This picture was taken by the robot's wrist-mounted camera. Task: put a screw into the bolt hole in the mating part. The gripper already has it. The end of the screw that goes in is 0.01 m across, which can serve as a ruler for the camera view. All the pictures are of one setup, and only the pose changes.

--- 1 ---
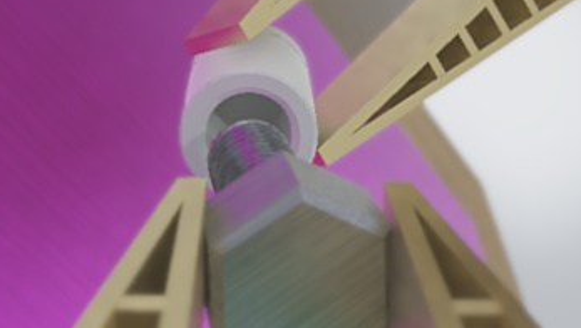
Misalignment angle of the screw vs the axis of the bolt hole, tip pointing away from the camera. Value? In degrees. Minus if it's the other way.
4
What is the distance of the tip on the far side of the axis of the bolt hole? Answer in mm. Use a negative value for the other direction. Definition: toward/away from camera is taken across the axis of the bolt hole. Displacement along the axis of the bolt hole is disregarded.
0
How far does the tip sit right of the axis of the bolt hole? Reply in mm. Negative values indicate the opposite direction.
0
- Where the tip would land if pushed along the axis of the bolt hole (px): [249, 136]
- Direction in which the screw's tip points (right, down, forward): [-0.18, -0.11, 0.98]

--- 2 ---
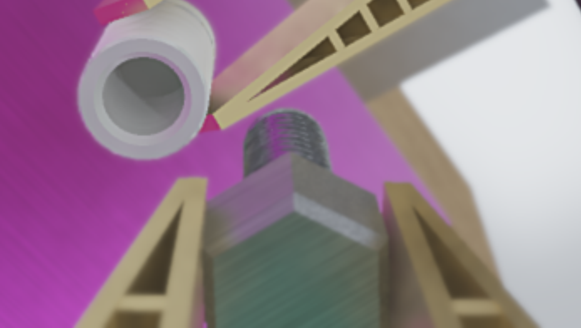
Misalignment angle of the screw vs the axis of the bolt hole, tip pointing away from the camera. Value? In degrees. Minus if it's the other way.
0
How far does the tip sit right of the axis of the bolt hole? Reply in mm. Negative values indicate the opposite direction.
18
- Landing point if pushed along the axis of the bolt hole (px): [282, 101]
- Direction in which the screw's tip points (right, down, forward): [-0.03, -0.17, 0.99]

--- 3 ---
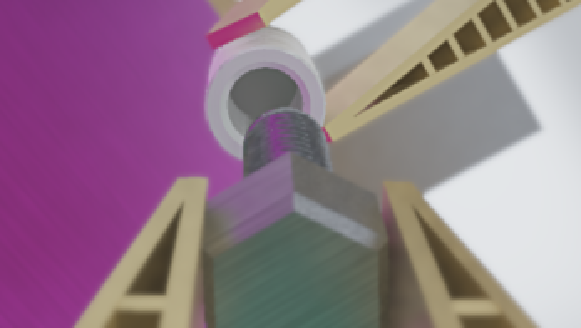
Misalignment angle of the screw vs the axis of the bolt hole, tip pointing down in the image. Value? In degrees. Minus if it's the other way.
-7
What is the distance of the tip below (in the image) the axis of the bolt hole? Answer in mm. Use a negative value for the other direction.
-1
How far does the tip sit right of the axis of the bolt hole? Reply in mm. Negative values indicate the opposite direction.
2
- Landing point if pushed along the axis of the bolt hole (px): [277, 102]
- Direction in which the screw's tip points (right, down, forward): [-0.03, -0.17, 0.99]

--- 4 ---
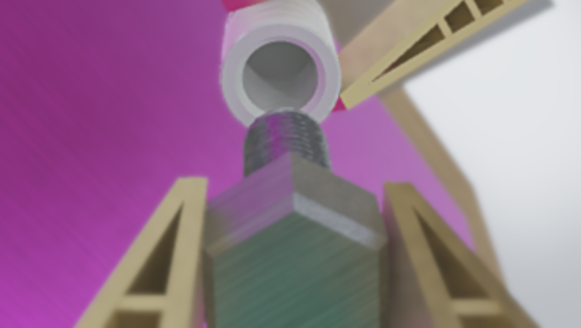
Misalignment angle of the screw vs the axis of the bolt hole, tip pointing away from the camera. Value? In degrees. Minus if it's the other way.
0
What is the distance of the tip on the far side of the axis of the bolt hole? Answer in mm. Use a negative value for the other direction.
0
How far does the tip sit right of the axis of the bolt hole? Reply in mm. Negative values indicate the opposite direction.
0
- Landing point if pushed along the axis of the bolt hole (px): [280, 80]
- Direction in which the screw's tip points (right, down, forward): [-0.03, -0.17, 0.99]

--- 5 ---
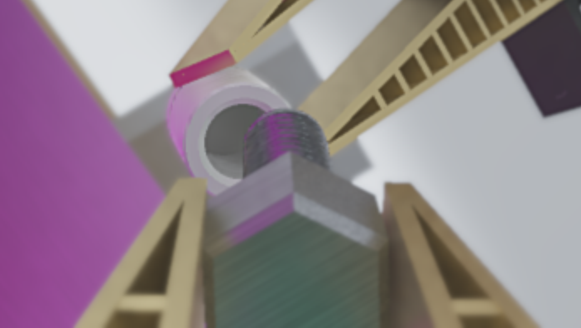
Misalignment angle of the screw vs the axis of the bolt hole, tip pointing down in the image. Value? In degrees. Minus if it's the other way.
-9
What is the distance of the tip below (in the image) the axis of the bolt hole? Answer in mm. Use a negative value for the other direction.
-5
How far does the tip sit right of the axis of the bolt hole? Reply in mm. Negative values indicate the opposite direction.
0
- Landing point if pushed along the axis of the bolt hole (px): [245, 107]
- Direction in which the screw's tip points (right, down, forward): [-0.03, -0.17, 0.99]

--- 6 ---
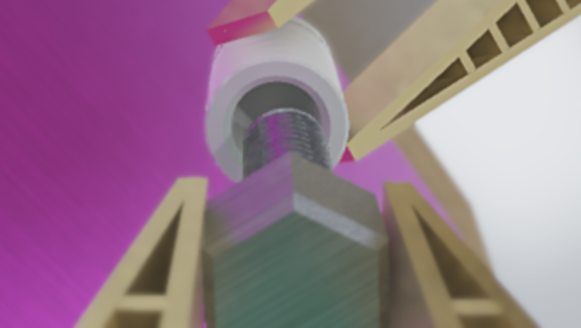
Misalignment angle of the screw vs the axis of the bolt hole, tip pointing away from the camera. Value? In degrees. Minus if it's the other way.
-1
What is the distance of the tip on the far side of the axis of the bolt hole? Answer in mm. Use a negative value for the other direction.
2
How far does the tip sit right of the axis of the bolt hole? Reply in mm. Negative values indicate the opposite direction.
1
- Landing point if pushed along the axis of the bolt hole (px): [284, 140]
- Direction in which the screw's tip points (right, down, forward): [-0.03, -0.17, 0.99]

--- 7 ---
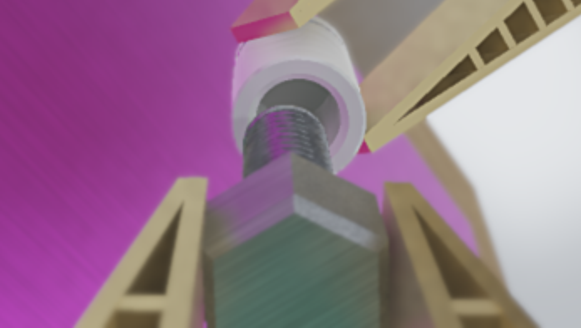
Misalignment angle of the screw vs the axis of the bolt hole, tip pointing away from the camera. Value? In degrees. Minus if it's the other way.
-1
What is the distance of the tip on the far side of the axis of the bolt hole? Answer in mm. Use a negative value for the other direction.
-1
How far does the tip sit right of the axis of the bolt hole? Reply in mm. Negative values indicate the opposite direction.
-2
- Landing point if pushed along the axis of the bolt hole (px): [283, 115]
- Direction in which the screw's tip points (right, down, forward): [-0.03, -0.18, 0.98]

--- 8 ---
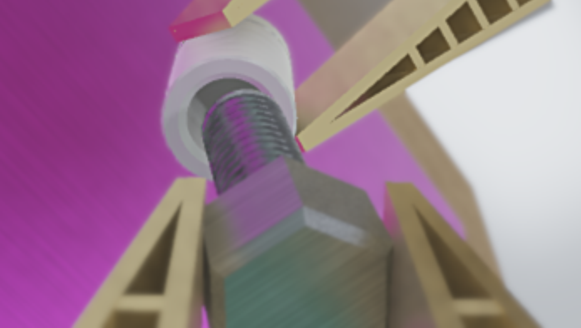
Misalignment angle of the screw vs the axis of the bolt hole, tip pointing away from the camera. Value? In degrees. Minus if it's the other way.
-5
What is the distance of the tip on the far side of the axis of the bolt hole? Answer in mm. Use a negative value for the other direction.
-3
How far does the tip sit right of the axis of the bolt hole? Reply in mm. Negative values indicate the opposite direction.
2
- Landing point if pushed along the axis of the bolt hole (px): [244, 96]
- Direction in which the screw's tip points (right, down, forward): [-0.20, -0.26, 0.94]
